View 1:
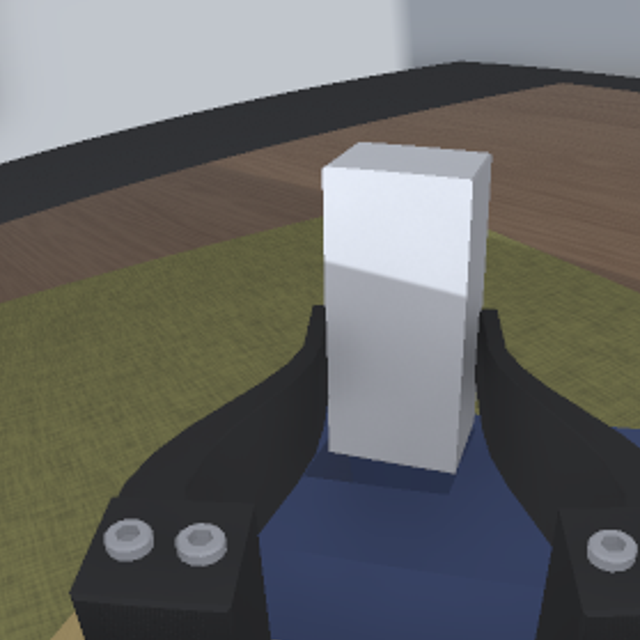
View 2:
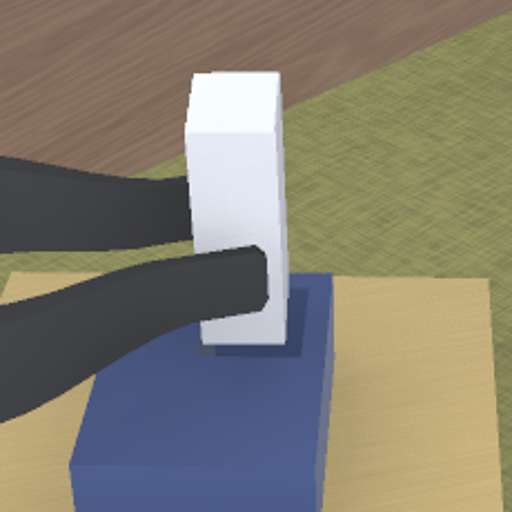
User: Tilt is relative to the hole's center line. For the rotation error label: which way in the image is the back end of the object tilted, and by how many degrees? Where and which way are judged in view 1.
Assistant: Right, 5°

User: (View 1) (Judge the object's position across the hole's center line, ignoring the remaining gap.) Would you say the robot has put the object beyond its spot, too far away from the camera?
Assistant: No

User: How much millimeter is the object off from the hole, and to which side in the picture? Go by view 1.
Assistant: 3 mm to the right

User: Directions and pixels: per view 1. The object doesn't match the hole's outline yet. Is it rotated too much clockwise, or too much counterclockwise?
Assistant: It's rotated too much counterclockwise.

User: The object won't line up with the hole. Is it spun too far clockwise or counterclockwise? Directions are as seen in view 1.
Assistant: It's spun 2° too far counterclockwise.

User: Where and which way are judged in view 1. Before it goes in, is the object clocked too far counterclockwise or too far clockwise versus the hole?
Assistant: counterclockwise

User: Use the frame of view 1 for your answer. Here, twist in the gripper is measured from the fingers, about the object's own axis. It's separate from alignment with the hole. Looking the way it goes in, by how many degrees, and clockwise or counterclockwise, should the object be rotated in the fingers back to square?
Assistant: It should be rotated 15° counterclockwise back to square.

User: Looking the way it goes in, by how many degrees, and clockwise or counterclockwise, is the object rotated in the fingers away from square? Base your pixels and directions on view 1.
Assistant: It's rotated 15° clockwise away from square.

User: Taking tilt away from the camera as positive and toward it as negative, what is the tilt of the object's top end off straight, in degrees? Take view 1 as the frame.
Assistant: -2°

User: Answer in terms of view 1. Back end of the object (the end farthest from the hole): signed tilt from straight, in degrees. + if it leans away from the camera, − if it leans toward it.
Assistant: -2°
